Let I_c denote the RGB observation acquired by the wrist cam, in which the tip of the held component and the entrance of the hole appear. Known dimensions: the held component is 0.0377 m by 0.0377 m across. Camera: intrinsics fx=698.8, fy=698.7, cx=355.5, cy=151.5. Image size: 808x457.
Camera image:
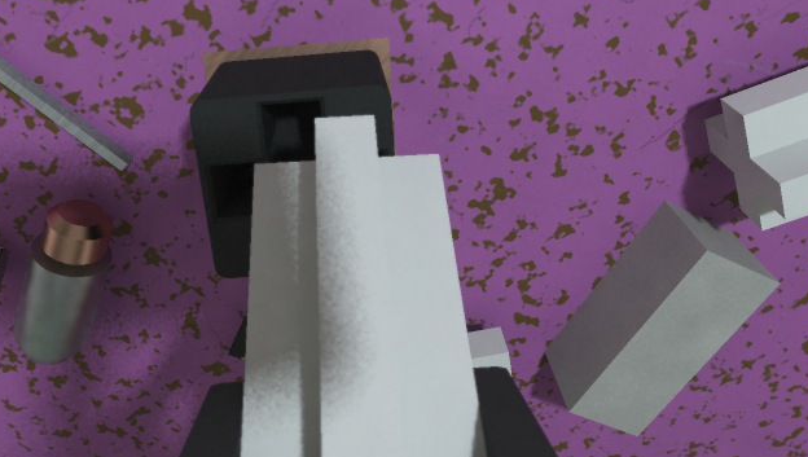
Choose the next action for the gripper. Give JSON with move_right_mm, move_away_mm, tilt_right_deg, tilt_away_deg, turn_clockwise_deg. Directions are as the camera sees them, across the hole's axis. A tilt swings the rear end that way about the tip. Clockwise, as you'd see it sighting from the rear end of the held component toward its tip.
{"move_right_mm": -10.5, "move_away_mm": 7.7, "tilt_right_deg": -3, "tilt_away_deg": -32, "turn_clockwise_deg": -2}
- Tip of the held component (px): (347, 175)
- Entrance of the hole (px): (299, 186)
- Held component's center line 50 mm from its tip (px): (361, 417)
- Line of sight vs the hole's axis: 23 degrees
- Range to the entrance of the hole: 16.0 cm
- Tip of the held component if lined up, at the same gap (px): (297, 207)
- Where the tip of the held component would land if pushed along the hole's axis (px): (346, 156)
